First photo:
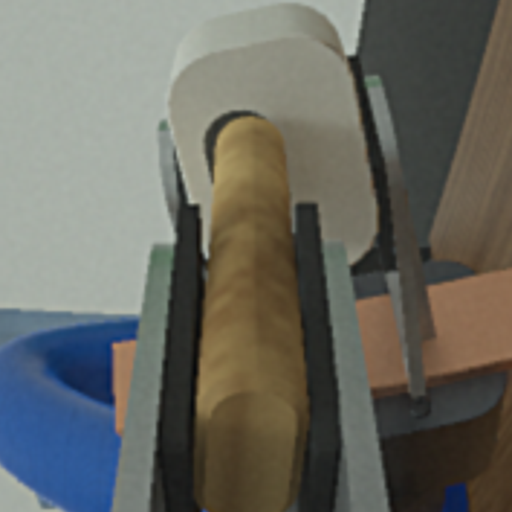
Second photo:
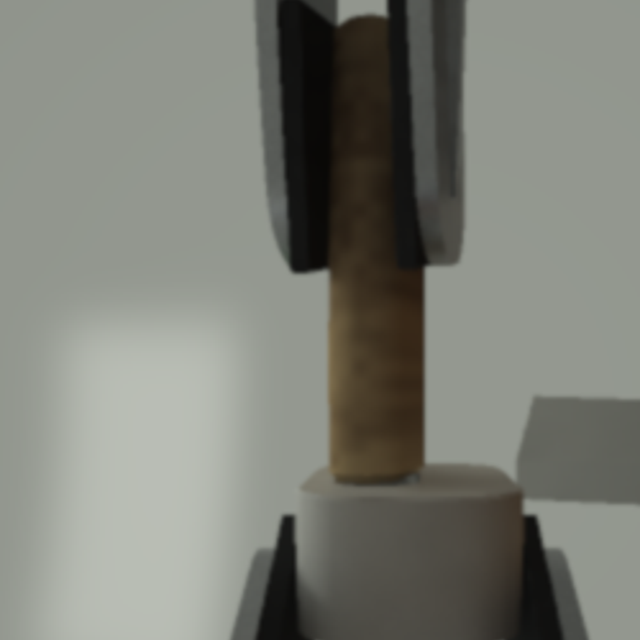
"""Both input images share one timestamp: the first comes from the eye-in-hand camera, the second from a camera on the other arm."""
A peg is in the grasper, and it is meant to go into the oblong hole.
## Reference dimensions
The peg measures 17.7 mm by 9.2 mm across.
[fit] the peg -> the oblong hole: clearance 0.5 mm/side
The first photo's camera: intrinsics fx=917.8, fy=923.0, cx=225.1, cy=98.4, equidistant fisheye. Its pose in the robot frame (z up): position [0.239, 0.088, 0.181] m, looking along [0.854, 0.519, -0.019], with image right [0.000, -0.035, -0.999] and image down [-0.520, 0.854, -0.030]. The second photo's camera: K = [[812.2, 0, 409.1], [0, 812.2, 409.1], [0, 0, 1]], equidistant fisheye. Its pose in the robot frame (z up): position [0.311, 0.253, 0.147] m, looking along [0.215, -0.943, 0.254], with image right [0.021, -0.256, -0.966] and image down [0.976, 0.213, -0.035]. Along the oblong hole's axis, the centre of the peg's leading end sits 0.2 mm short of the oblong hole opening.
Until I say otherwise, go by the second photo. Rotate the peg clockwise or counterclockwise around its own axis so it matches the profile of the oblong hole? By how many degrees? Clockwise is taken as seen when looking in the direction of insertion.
counterclockwise, 16 degrees
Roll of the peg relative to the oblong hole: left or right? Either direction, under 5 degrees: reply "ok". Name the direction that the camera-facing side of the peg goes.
left
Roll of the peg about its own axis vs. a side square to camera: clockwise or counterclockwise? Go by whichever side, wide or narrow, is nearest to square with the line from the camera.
clockwise
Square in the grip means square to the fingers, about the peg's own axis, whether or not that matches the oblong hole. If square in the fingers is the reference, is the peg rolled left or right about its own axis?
left
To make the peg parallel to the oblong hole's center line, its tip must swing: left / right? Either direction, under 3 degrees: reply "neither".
neither
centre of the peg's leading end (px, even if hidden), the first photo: (248, 174)
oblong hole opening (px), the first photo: (247, 173)
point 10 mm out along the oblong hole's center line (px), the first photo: (247, 207)
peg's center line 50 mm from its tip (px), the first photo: (249, 415)
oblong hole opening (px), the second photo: (378, 477)
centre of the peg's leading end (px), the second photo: (379, 475)
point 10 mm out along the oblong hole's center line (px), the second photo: (378, 395)
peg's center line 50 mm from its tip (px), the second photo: (379, 81)
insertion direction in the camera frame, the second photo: [0.00, 1.00, 0.03]
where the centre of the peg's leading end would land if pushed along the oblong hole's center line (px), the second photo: (379, 477)
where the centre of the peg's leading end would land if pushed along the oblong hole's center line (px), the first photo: (248, 173)
